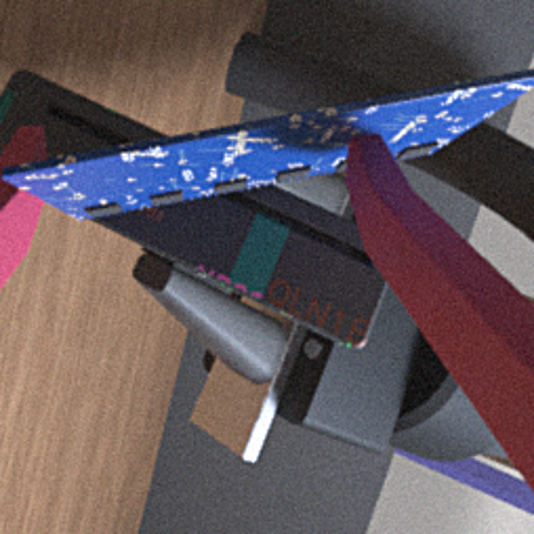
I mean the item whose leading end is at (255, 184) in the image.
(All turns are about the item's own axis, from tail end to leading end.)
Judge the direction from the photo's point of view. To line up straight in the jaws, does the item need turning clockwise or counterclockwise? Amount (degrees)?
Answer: Clockwise, 10.2°
